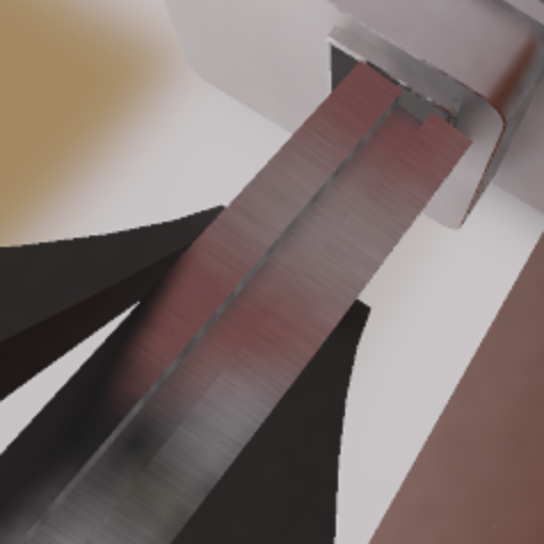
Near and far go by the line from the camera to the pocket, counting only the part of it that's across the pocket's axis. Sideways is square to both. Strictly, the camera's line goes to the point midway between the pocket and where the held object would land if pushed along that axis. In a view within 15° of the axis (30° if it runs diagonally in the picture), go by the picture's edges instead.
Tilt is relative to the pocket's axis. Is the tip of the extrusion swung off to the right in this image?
Yes.
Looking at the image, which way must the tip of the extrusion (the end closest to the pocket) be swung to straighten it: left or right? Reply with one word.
left
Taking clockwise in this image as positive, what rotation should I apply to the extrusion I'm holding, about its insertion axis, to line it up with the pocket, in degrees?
-6°
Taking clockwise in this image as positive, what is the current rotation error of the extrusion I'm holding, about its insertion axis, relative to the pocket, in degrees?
+6°
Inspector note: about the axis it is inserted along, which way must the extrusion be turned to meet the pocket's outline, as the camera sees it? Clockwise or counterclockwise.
counterclockwise
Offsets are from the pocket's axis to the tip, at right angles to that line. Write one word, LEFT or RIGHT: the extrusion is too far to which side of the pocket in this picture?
RIGHT
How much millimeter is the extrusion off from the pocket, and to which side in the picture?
6.3 mm to the right
